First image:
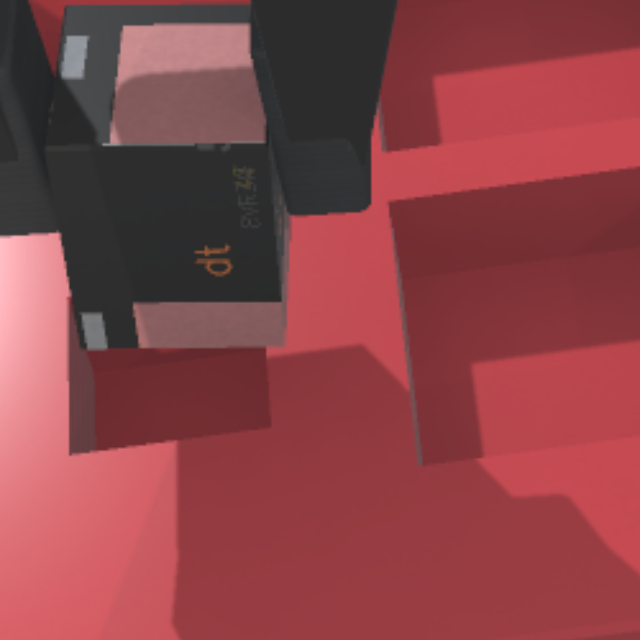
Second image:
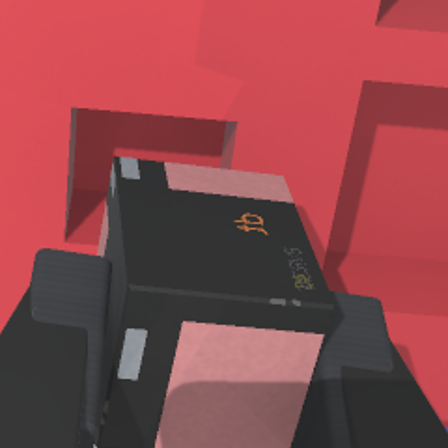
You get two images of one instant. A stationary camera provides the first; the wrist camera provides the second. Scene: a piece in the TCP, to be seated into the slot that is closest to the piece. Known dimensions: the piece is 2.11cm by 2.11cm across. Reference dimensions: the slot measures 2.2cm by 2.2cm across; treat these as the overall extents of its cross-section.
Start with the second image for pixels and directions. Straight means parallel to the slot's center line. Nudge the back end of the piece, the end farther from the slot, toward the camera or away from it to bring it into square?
Away from it
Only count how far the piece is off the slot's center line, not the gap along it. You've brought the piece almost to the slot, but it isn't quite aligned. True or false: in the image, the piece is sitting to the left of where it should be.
False
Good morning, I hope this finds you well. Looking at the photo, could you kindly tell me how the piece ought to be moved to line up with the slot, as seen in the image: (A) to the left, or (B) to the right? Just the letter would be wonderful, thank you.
A
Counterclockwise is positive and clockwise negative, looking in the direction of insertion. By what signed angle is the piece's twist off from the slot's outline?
-5.0°
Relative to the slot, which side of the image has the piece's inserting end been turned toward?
Left
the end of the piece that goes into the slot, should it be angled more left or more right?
right
